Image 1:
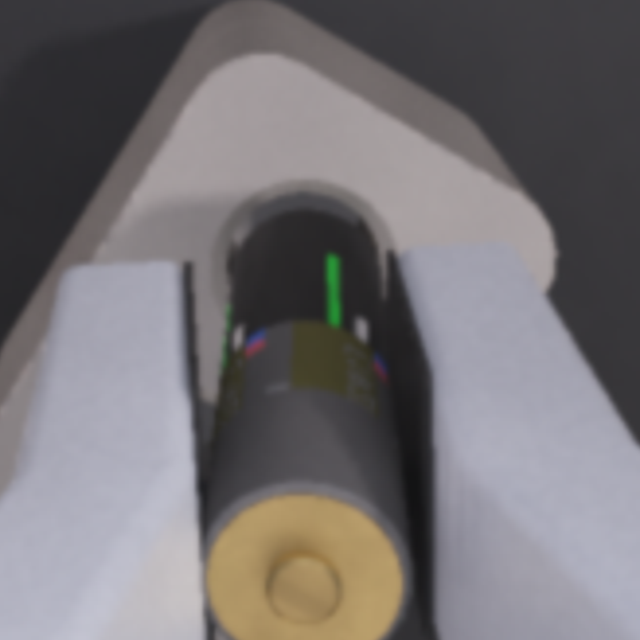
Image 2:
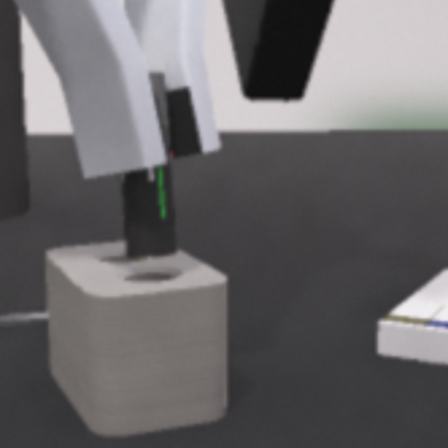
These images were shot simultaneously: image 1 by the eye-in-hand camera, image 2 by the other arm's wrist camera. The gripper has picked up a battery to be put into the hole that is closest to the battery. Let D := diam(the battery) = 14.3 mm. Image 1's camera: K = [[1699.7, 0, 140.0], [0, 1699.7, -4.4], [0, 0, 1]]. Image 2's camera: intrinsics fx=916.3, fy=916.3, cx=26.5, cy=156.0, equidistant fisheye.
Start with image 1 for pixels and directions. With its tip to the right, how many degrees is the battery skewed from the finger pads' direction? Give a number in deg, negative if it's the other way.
5

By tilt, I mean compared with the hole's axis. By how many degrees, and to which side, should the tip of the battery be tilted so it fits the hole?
5° to the left

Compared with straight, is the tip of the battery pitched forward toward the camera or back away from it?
The tip is pitched forward toward the camera.

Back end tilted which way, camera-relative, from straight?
Away from the camera.
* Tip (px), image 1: (306, 278)
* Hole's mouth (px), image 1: (304, 271)
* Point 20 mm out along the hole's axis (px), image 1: (318, 340)
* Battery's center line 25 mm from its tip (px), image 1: (305, 403)
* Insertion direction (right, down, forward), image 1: [0.04, -0.14, 0.99]
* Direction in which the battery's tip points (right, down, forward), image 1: [0.10, -0.24, 0.97]
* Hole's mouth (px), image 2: (149, 273)
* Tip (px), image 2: (152, 255)
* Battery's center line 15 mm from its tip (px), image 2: (148, 201)
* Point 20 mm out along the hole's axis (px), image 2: (147, 202)
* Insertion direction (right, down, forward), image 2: [0.05, 0.99, 0.12]
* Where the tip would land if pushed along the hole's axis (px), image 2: (152, 274)
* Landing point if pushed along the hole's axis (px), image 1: (303, 261)
